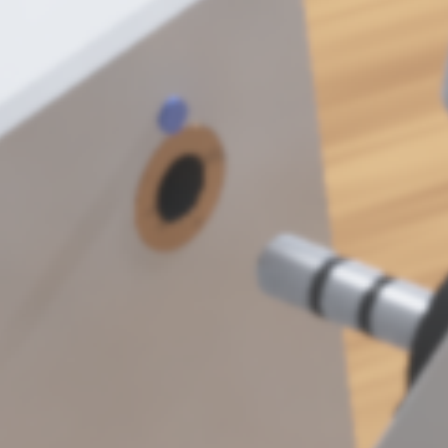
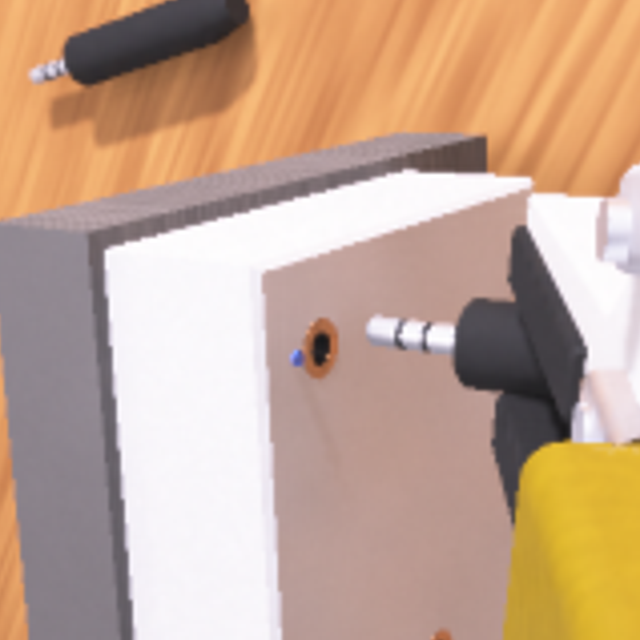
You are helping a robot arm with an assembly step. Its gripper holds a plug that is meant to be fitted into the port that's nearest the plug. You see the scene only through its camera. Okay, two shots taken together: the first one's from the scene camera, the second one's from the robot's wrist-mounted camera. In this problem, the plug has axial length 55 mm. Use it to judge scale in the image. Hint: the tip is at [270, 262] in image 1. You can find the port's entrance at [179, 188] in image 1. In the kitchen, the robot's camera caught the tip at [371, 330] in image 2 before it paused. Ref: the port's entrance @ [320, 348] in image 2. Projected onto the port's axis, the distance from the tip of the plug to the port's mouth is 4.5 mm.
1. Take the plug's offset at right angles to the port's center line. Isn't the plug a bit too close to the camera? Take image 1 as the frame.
No
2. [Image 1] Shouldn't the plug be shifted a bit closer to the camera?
Yes
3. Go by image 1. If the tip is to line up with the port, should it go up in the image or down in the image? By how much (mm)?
up, 1.9 mm
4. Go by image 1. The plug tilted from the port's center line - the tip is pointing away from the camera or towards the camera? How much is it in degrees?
0 deg
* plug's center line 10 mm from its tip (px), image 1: [410, 318]
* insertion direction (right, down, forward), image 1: [-0.83, -0.25, 0.50]
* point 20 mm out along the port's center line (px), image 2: [467, 368]
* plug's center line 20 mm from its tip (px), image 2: [522, 349]
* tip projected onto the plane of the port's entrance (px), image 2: [340, 326]
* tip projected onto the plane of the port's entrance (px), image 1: [209, 237]
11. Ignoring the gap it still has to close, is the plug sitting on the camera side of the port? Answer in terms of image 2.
No
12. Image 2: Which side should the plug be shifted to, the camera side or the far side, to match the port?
The camera side, 3.7 mm.
